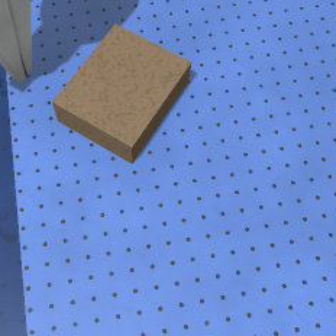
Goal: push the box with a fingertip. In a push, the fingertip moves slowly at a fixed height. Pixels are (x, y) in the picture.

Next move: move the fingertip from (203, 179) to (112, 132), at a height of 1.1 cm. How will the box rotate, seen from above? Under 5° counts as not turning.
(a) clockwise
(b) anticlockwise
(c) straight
a
